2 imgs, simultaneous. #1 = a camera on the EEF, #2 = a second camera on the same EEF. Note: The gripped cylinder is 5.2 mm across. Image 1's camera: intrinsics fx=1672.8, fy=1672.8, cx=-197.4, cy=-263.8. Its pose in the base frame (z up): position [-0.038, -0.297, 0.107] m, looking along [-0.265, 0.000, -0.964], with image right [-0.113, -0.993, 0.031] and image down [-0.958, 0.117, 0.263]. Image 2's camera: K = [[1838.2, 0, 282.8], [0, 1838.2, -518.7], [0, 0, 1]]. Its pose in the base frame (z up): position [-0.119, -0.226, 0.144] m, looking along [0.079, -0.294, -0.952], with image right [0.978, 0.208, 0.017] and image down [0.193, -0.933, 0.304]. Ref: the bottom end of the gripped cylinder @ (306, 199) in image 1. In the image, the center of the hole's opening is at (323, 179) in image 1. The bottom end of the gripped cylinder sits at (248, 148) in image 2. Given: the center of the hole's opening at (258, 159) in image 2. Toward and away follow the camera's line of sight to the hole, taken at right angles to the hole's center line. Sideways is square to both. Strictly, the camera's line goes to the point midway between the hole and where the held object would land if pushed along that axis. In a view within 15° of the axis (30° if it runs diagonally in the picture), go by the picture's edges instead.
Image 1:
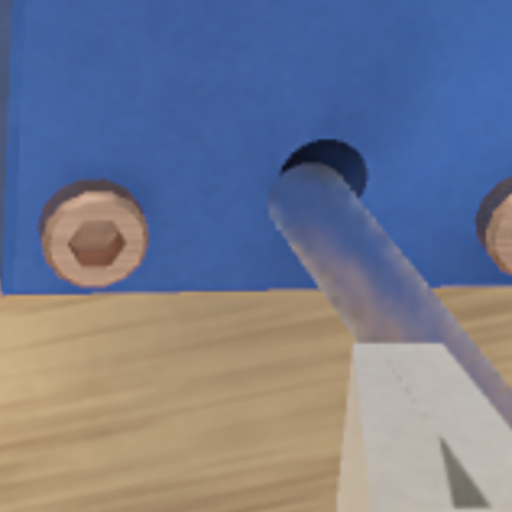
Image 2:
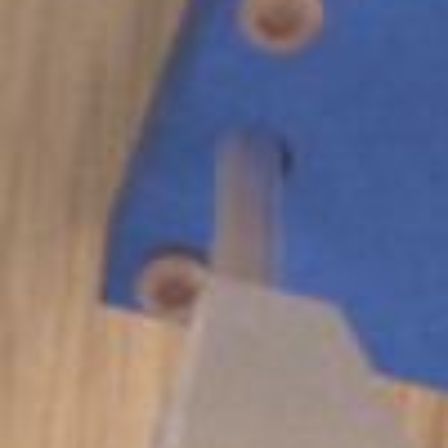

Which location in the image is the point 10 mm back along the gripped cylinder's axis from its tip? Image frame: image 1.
(373, 288)

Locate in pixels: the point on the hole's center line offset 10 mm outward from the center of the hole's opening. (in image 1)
(379, 267)

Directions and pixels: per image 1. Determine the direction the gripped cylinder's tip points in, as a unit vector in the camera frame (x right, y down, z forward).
[-0.10, -0.26, 0.96]

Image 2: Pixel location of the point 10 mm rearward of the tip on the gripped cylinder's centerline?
(246, 236)

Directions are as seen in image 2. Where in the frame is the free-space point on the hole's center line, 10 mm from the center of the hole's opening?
(258, 241)

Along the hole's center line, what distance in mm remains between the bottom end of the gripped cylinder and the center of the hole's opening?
0.3 mm

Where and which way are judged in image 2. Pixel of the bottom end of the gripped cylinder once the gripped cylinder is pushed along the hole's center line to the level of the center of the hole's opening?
(248, 145)

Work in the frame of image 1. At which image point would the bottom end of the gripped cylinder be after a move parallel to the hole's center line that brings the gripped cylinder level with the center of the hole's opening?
(305, 196)

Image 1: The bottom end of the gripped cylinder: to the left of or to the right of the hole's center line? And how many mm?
1.5 mm left

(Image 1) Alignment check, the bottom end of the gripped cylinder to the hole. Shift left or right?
right

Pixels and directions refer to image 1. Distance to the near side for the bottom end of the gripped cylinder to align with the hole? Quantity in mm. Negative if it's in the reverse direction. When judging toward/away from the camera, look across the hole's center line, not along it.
0.4

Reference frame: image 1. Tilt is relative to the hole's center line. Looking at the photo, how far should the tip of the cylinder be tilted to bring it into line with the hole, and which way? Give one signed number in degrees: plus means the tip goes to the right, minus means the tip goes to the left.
4°

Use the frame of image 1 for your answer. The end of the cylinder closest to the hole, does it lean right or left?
It leans left.

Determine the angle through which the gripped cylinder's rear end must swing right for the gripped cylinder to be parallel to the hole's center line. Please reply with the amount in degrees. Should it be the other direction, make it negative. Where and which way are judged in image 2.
1

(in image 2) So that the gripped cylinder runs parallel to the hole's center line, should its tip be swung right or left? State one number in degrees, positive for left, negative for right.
1
